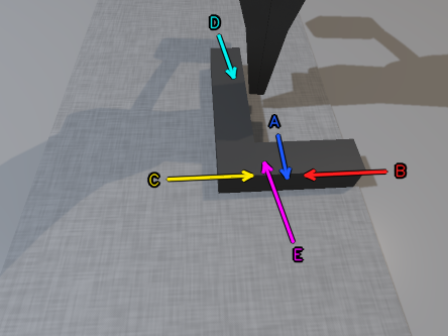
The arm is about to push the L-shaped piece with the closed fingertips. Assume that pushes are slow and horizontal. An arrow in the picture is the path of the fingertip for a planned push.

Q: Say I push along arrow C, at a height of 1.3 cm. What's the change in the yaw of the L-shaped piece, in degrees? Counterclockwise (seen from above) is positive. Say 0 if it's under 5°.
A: 18
